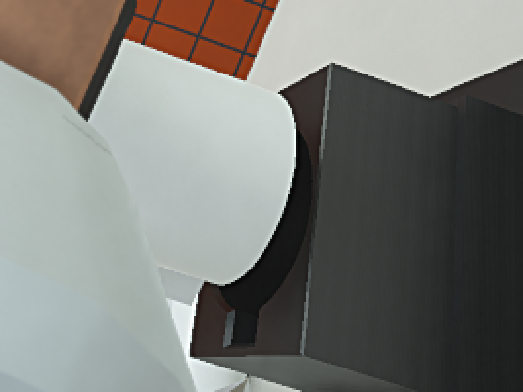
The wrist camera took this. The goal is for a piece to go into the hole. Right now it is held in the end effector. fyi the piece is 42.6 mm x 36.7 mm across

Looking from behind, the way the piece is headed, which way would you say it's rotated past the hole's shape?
Clockwise.
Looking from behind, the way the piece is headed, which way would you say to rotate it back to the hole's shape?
Counterclockwise.
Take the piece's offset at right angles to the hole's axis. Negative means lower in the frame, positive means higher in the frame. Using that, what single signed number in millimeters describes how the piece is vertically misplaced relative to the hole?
+4.6 mm
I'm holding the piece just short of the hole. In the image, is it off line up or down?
up
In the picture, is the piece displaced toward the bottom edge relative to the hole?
No
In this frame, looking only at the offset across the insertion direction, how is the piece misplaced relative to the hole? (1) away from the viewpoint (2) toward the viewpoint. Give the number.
2
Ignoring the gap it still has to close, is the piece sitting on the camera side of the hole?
Yes
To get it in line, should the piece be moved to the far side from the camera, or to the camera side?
To the far side from the camera, 11.3 mm.
